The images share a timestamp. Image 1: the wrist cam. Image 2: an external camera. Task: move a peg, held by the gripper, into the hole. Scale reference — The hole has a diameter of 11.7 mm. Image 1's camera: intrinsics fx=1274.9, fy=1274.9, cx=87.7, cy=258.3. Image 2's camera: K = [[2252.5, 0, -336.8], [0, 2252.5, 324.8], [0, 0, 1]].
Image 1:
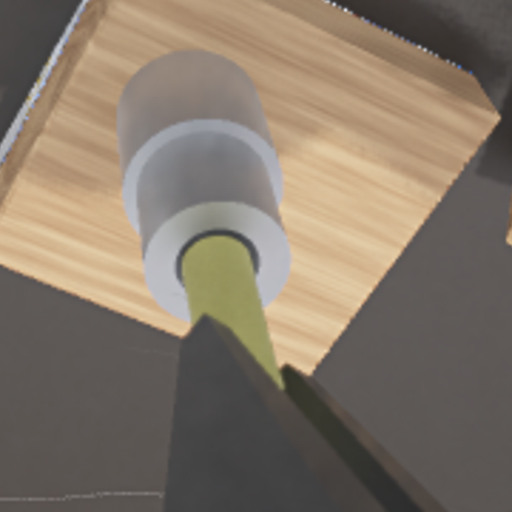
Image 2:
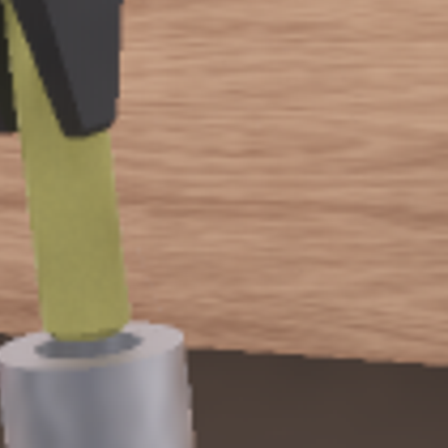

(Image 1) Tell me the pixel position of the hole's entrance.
(217, 265)
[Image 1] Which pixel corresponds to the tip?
(215, 260)
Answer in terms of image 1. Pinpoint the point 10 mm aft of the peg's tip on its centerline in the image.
(224, 303)
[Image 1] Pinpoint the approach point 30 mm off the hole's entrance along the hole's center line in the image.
(244, 404)
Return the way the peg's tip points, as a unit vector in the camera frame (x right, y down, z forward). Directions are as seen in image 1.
[-0.03, -0.55, 0.83]
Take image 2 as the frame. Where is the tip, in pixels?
(87, 334)
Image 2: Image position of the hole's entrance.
(88, 345)
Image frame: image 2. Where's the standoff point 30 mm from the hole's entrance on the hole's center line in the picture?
(59, 70)
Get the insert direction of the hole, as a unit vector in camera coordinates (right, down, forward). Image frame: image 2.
[0.14, 0.97, 0.20]
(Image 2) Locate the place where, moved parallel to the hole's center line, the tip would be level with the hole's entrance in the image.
(89, 349)
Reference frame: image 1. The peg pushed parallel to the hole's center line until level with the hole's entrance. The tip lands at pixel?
(213, 254)
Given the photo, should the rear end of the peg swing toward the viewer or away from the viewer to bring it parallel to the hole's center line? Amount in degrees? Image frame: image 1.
toward, 1°
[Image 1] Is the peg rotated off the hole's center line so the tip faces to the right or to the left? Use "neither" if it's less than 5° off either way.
neither
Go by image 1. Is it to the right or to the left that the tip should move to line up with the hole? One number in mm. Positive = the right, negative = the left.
0.2
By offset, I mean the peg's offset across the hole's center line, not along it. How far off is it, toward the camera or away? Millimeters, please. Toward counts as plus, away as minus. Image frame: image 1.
+1.9 mm
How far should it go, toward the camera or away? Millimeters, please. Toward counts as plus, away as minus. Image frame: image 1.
-1.9 mm
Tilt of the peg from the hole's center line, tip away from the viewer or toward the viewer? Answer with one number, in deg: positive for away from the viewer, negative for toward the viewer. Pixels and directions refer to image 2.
-1
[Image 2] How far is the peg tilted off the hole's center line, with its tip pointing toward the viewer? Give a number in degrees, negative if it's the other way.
1
